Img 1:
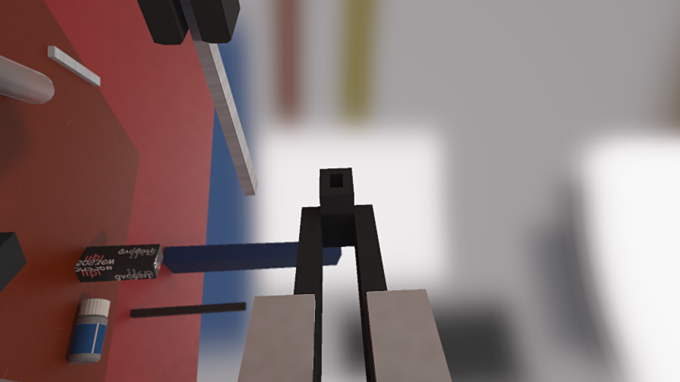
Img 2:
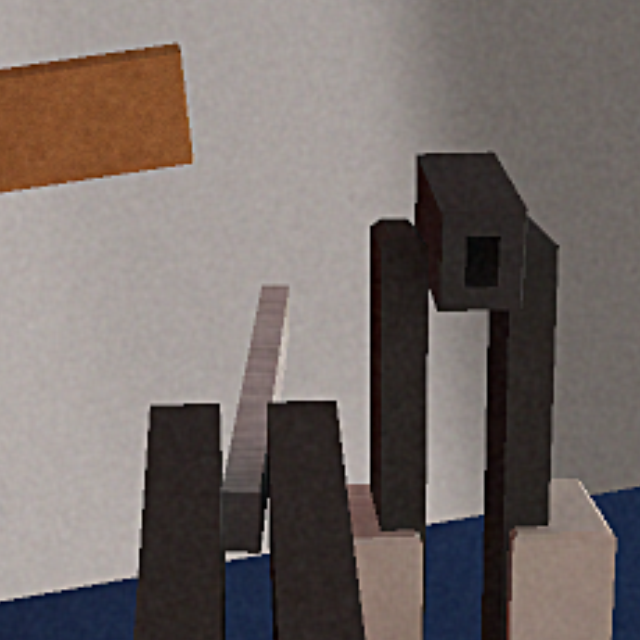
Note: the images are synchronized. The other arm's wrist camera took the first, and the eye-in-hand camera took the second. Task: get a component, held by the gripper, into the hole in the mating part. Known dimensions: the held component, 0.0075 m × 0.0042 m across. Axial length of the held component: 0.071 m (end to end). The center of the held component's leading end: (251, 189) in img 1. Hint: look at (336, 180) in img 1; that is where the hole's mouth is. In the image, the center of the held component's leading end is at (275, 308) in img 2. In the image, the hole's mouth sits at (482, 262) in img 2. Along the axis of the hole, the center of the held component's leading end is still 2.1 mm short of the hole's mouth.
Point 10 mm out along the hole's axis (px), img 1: (335, 160)
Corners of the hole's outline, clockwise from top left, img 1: (329, 174), (342, 173), (343, 187), (329, 187)
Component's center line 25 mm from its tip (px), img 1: (233, 132)
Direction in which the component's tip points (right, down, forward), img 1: [0.11, 0.79, 0.60]
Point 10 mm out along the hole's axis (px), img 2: (493, 286)
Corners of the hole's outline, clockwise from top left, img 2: (466, 236), (500, 236), (497, 287), (464, 287)
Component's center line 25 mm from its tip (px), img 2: (266, 367)
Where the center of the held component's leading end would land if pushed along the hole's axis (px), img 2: (275, 303)
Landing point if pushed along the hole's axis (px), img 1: (252, 193)
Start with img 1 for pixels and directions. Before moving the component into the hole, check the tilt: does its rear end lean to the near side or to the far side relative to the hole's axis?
Far side
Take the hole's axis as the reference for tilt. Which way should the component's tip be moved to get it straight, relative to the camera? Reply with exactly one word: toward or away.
away
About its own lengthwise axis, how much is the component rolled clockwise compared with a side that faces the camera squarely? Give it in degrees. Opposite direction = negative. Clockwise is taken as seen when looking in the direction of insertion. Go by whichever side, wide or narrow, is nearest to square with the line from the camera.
19
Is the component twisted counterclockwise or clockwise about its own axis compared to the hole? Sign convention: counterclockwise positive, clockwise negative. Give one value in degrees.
0
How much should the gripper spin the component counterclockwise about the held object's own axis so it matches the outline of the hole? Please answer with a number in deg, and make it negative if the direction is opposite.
0
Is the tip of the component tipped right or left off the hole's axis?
Right
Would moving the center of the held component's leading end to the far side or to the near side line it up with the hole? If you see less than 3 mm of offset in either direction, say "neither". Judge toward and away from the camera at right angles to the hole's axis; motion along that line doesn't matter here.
neither
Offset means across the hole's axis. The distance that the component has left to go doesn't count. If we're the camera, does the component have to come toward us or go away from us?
away from us
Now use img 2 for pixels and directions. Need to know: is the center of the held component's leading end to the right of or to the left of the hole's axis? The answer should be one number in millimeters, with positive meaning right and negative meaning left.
-33.1
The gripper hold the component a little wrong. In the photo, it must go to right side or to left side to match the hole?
Right side
